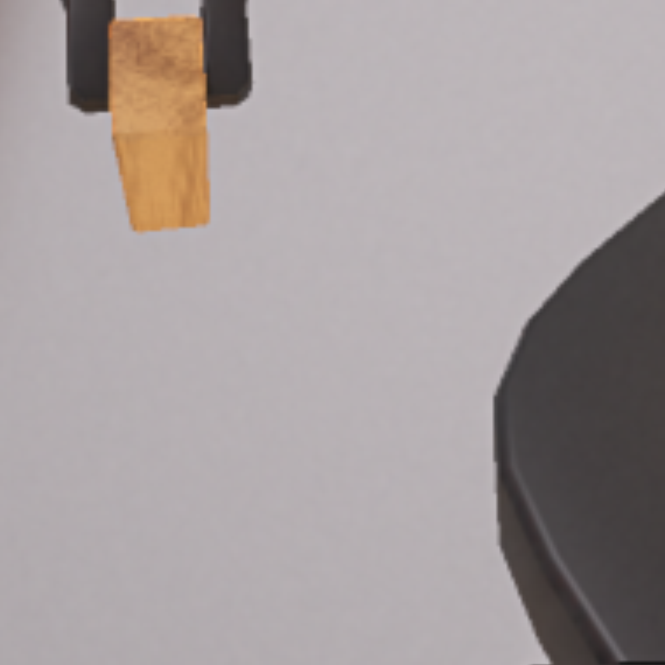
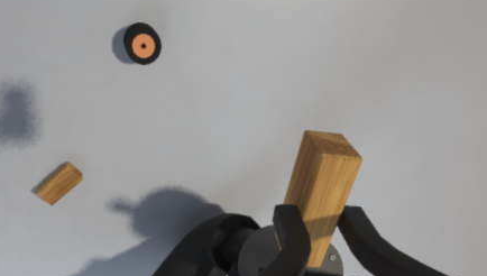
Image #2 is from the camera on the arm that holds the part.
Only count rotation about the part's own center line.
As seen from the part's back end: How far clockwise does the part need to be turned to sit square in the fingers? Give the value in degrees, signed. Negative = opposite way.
-5
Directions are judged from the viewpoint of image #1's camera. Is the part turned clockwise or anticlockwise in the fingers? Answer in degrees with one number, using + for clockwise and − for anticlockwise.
-5
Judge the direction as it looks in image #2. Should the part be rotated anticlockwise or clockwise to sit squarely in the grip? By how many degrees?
anticlockwise, 5 deg
